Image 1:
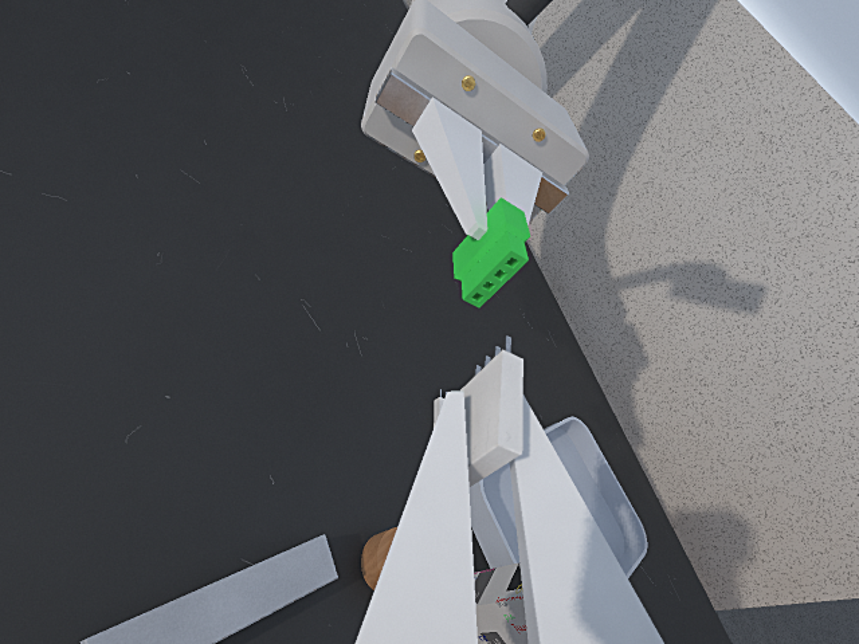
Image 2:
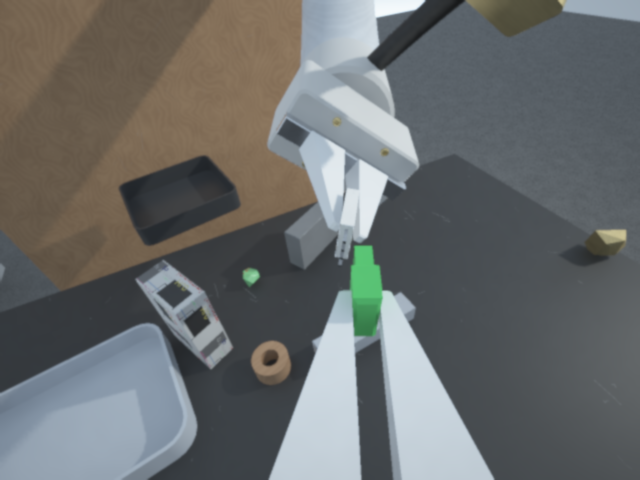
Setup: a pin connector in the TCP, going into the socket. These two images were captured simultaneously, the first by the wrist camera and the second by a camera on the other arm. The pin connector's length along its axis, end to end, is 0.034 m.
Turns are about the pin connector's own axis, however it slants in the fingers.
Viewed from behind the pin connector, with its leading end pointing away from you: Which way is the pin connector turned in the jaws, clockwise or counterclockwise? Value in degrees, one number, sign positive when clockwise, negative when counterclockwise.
29
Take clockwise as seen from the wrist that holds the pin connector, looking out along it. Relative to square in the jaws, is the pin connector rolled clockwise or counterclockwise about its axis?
clockwise
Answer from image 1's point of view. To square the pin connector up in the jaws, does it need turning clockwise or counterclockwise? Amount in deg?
29° counterclockwise
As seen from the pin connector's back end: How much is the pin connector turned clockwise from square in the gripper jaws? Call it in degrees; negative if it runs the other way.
29
